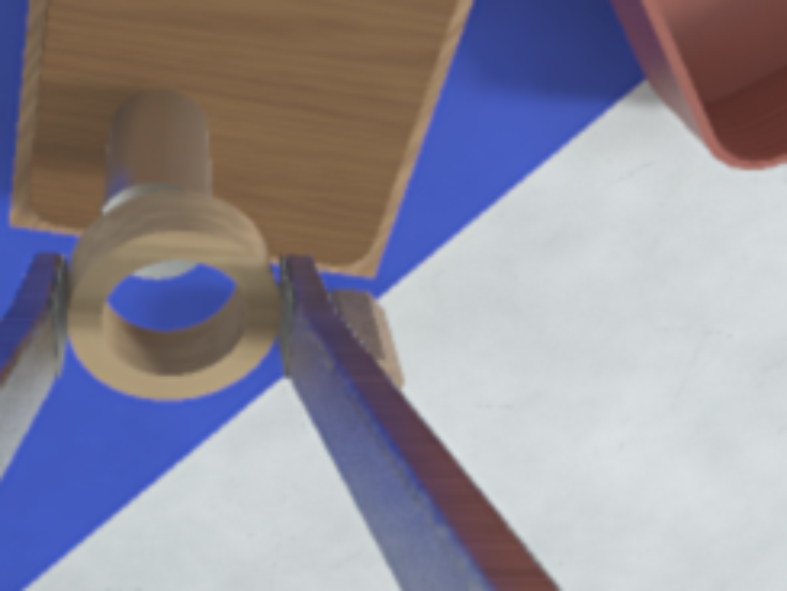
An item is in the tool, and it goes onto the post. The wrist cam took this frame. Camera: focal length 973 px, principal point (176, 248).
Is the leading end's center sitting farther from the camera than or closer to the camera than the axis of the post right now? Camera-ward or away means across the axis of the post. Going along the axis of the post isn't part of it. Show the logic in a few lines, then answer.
Leading end at (169, 276), post at (155, 232)
Gap along the axis ≈ 26.0 mm
Pushed straight on, it lands at (170, 204)
Its miss has a component of 28.2 px closer to the camera
Scale that way ≈ 3.96 px/mm
Offset = 28.2 / 3.96 = 7.1 mm
=> Closer
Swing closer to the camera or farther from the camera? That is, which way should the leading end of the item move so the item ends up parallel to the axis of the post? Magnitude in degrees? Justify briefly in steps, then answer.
If it were straight, the item would be seen about 36° from end-on
It's seen about 36° from end-on
Its back end leans 36 - 36 = 0°
=> 0 degrees
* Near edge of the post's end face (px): (156, 182)
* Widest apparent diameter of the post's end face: 115 px
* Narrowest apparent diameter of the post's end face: 96 px
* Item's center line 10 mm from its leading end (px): (173, 309)
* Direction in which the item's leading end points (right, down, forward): [-0.08, -0.56, 0.82]
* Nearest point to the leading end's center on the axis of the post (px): (153, 306)
